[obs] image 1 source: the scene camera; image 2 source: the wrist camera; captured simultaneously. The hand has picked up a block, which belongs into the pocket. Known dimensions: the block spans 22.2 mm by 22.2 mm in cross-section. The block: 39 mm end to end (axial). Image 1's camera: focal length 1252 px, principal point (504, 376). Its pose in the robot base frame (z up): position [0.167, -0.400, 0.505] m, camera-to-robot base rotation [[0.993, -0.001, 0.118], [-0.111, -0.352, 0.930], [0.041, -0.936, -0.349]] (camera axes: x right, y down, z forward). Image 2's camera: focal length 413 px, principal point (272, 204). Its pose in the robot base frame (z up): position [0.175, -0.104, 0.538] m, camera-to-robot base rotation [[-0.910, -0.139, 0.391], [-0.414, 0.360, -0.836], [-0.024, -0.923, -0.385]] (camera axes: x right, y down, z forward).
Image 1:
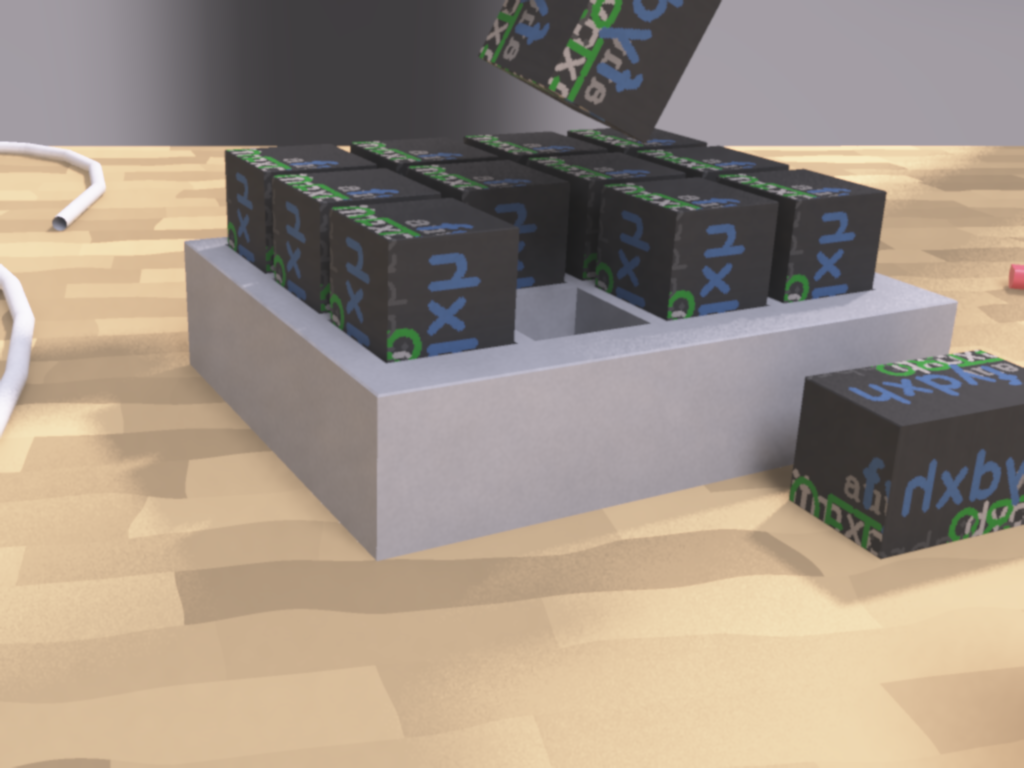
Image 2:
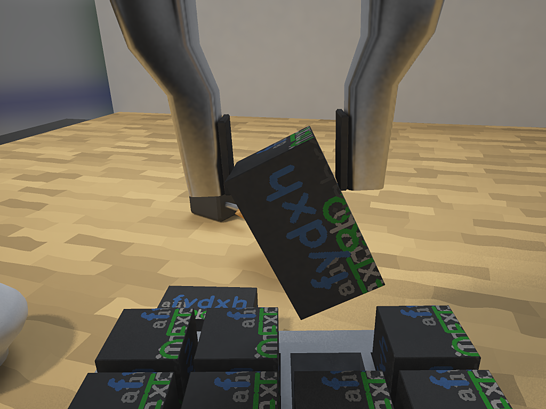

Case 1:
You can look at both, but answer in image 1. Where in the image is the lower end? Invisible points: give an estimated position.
(560, 100)
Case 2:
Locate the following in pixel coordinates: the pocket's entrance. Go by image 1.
(557, 312)
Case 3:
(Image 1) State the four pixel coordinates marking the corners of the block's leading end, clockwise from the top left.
(477, 56), (545, 88), (645, 144), (574, 110)
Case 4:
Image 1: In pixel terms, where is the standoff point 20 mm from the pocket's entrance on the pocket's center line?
(564, 198)
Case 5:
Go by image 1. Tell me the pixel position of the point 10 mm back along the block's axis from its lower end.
(589, 43)
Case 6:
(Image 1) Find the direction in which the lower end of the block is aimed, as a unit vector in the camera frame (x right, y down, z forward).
[-0.46, 0.87, 0.18]
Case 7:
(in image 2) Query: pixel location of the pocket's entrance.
(329, 380)
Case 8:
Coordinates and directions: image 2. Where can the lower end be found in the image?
(337, 281)
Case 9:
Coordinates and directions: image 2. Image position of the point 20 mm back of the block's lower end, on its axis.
(304, 218)
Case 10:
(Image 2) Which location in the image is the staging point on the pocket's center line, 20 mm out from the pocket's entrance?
(331, 326)
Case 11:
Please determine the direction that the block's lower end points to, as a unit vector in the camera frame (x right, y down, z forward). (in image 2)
[0.45, 0.86, 0.25]
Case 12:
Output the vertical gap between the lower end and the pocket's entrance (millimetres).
36.0
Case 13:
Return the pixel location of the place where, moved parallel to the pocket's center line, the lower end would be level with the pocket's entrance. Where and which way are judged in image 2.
(333, 383)
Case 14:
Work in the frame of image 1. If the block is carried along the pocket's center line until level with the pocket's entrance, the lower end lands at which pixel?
(549, 311)
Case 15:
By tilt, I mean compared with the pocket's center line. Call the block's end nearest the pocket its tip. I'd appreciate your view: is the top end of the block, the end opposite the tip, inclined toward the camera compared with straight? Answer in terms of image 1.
No
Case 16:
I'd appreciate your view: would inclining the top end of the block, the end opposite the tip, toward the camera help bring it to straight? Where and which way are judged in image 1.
Yes
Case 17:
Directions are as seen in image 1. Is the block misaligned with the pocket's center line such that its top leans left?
no
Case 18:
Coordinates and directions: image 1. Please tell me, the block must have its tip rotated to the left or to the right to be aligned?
To the right.
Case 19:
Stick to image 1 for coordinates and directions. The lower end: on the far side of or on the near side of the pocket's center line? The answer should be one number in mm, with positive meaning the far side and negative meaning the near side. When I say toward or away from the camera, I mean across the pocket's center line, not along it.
0.5
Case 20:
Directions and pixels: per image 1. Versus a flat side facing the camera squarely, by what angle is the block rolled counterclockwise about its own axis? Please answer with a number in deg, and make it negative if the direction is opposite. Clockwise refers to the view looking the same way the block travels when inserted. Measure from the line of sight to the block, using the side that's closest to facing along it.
34
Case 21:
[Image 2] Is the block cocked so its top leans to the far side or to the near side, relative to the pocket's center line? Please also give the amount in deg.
2° to the far side
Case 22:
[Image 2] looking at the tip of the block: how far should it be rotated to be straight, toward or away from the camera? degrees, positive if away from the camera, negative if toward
+2°
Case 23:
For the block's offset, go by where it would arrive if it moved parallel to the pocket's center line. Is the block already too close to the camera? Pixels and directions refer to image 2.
Yes
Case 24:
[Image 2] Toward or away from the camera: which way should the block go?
Away from the camera
